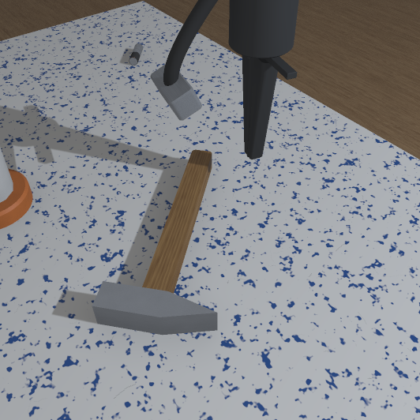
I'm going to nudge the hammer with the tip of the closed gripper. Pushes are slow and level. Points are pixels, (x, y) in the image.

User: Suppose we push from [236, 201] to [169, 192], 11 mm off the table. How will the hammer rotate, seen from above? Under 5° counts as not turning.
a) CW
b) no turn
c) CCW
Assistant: c
